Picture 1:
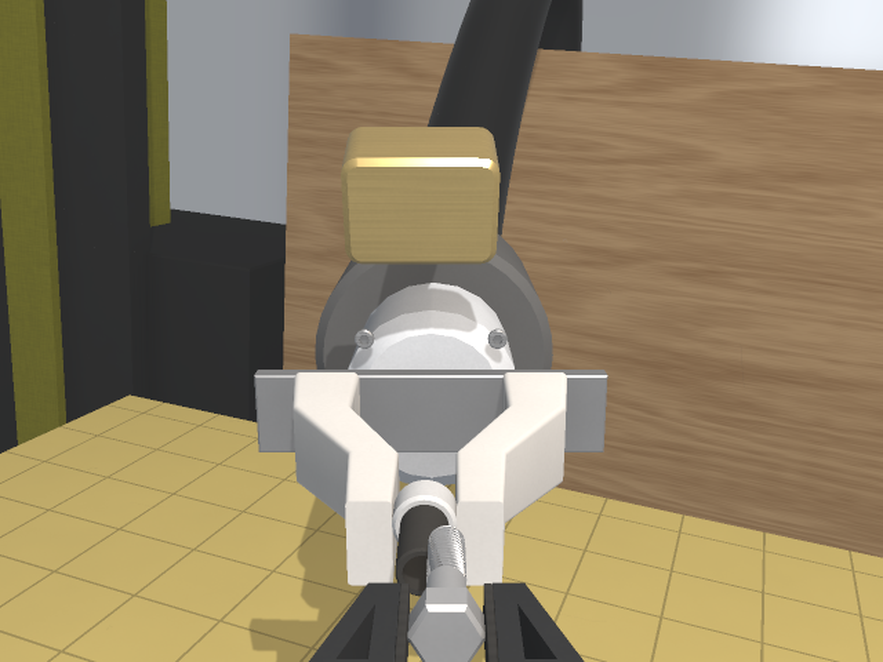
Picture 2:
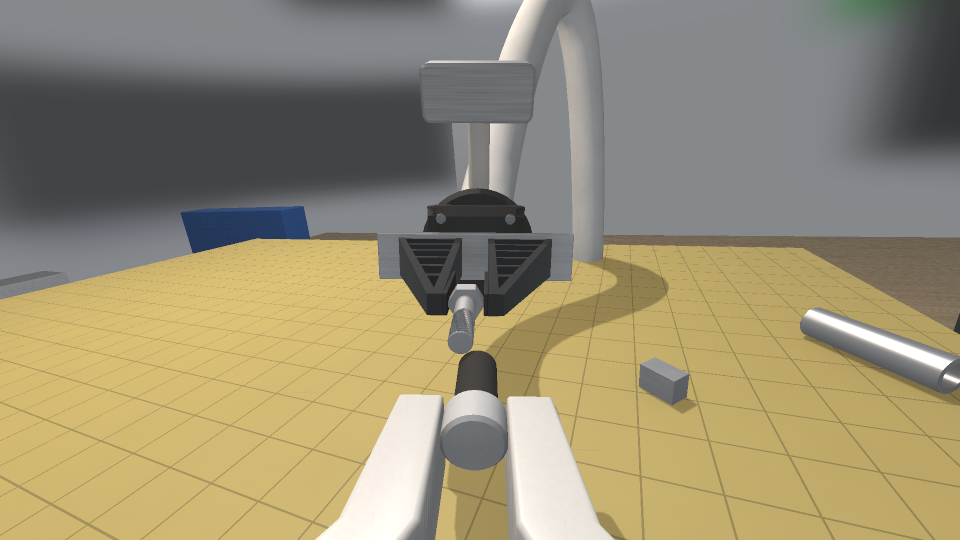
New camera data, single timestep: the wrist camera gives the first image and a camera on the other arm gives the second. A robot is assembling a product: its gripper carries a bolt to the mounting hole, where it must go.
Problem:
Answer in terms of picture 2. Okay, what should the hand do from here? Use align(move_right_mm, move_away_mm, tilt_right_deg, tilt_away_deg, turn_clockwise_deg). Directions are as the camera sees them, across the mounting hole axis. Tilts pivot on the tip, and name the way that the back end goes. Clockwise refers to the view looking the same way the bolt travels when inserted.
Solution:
align(4.4, 5.5, 0, 0, 0)

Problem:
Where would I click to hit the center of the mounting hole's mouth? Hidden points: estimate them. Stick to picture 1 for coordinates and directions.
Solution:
[422, 573]

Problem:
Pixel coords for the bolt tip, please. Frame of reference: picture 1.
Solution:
[446, 541]

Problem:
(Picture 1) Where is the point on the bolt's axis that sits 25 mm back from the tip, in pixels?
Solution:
[446, 632]

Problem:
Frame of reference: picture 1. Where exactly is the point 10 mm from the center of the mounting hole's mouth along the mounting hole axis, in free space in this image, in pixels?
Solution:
[420, 607]

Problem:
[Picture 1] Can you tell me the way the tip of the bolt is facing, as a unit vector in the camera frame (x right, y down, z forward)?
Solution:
[0.00, -0.26, 0.96]

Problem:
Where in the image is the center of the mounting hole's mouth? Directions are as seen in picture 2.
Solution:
[477, 366]

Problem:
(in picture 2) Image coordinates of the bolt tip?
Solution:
[460, 343]

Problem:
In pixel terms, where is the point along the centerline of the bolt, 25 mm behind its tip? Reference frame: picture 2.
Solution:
[466, 300]

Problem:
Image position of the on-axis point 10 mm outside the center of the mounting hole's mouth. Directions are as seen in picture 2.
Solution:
[478, 344]

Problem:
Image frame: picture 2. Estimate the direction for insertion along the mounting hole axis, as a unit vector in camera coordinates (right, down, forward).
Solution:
[-0.02, 0.31, -0.95]

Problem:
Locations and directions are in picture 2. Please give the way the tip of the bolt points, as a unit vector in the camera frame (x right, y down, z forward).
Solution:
[-0.02, 0.31, -0.95]

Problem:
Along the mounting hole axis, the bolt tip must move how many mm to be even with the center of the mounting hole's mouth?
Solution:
0.2 mm

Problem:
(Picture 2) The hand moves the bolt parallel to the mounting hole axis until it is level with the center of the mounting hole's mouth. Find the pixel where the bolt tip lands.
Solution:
[460, 343]

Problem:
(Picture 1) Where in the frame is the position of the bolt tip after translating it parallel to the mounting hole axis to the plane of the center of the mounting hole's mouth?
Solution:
[446, 540]

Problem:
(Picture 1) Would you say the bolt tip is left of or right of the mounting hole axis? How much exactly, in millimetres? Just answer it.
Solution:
right, 3.8 mm

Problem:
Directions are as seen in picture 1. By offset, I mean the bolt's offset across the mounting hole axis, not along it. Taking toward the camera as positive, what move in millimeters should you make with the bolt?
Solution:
-5.9 mm

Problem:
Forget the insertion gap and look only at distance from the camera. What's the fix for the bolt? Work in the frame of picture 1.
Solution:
Move it away from the camera.
